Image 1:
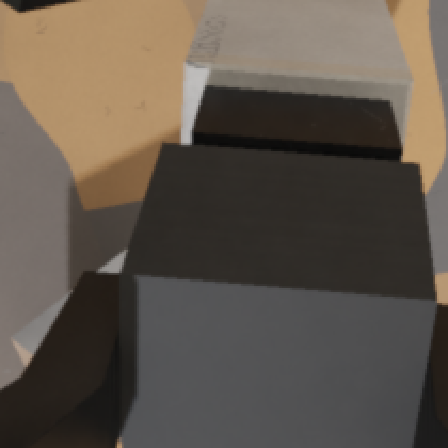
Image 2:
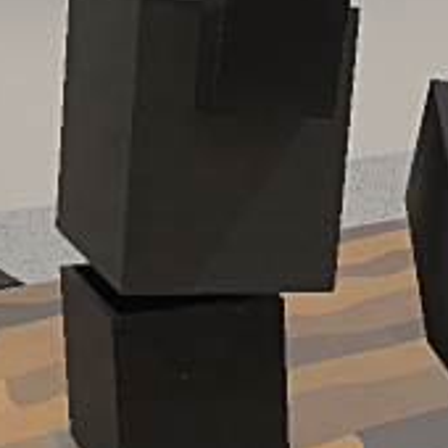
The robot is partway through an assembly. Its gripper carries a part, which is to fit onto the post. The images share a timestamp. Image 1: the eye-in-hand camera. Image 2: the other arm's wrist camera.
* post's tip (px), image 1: [290, 218]
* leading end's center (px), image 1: [283, 243]
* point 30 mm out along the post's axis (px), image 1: [288, 332]
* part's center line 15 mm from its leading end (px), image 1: [277, 312]
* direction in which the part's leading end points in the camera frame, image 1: [0.06, -0.56, 0.82]
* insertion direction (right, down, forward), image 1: [0.03, -0.47, 0.88]
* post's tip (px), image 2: [165, 280]
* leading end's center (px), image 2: [185, 259]
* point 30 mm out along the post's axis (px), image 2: [151, 8]
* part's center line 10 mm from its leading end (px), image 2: [192, 170]
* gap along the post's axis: 2.2 mm
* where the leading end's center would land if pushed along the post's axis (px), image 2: [186, 279]
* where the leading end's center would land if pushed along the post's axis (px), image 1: [283, 236]

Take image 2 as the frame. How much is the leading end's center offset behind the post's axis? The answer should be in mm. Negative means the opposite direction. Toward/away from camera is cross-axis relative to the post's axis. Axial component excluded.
0.2

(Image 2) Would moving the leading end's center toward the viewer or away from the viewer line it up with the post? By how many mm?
0.2 mm toward

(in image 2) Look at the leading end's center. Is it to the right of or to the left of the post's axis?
right

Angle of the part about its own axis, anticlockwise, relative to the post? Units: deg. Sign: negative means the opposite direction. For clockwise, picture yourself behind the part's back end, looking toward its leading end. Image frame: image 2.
1

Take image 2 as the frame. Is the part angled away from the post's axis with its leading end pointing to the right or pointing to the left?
left
